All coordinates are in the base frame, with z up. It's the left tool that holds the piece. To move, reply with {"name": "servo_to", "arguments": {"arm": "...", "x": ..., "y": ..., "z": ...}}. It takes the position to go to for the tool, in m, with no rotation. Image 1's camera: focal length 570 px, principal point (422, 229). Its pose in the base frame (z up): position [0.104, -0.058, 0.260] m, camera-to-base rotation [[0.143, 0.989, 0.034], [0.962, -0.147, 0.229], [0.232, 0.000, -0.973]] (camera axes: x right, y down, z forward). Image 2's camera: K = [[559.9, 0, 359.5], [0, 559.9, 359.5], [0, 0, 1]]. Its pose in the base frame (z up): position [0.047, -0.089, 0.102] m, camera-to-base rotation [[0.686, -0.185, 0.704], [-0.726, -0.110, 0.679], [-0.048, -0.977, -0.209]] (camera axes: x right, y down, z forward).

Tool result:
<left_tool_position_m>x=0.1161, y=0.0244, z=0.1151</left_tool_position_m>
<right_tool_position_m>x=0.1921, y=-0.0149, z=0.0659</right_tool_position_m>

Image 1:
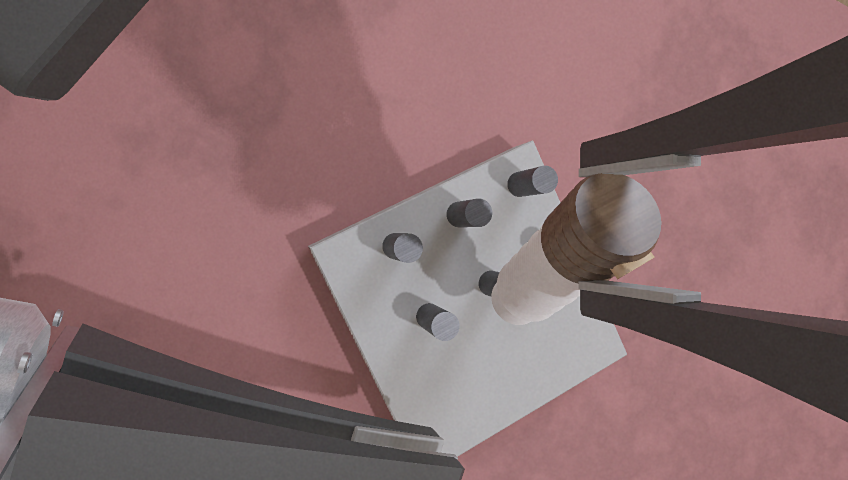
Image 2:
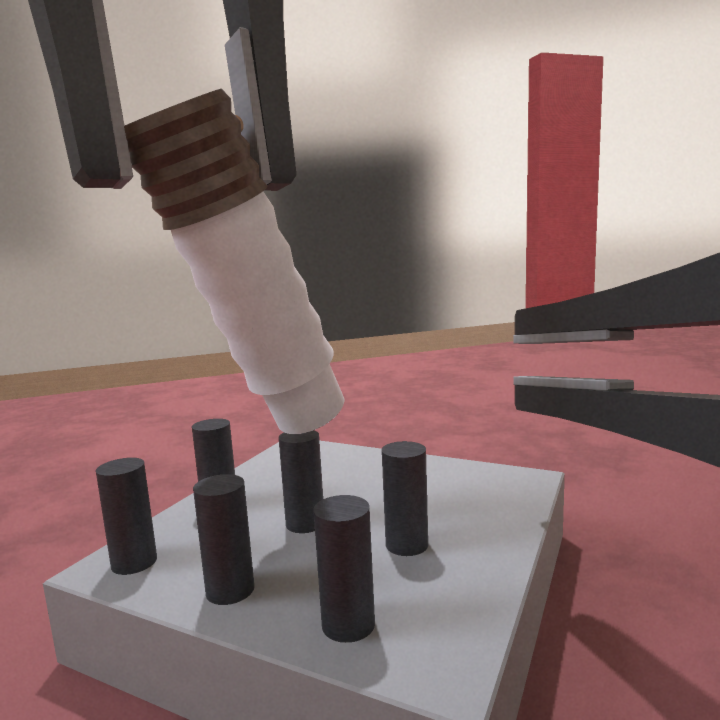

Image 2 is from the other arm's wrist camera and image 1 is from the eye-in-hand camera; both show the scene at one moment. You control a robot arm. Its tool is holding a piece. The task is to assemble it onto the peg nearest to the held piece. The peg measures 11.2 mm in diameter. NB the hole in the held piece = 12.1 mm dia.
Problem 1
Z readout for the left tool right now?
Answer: 0.1151
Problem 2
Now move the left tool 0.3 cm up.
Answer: {"name": "servo_to", "arguments": {"arm": "left", "x": 0.1161, "y": 0.0244, "z": 0.1181}}
